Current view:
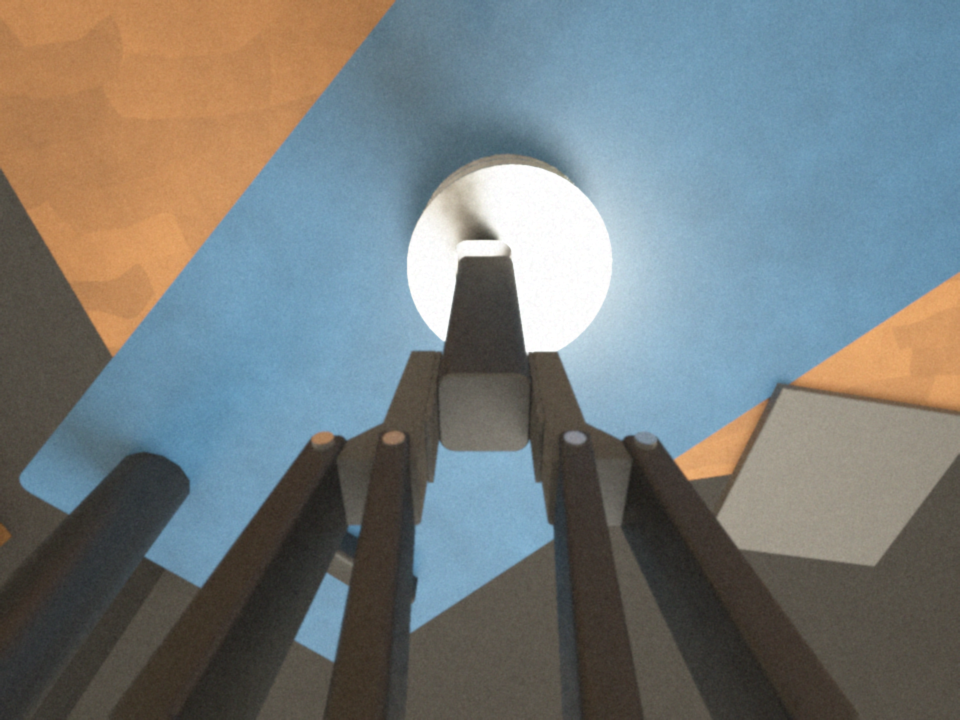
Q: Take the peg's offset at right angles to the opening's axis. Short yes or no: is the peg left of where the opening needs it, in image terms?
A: No
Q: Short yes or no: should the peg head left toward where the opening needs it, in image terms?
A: Yes
